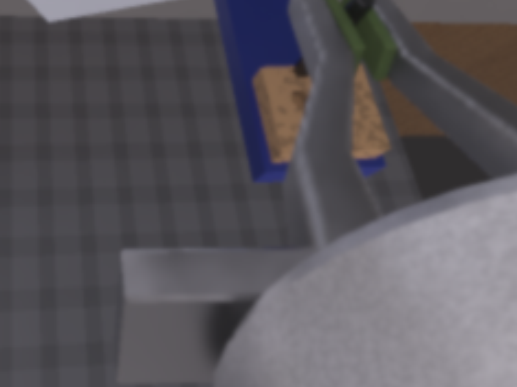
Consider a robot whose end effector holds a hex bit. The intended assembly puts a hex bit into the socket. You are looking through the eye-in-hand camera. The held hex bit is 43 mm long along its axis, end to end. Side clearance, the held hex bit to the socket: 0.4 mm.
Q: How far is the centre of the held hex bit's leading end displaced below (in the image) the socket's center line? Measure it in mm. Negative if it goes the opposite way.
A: -5.5

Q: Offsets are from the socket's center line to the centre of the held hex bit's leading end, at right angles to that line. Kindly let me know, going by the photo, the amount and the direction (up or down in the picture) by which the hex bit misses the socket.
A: Up, 5.5 mm

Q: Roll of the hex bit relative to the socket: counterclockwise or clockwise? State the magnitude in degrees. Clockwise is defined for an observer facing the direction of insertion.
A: Hard to tell from this view: somewhere between 15.0° clockwise and 17.0° counterclockwise. A closer look or another angle would help.

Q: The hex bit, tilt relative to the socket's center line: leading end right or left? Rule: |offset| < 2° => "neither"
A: neither
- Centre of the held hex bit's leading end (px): (300, 71)
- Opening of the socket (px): (301, 98)
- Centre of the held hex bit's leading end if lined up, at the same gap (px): (305, 94)
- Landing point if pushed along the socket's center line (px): (295, 76)
